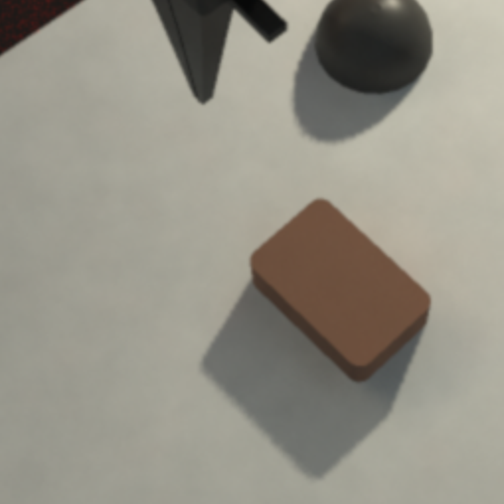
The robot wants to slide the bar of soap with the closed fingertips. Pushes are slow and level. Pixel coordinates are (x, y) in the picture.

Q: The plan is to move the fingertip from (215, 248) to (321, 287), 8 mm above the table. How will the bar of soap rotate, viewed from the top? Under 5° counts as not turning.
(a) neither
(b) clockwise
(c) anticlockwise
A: a
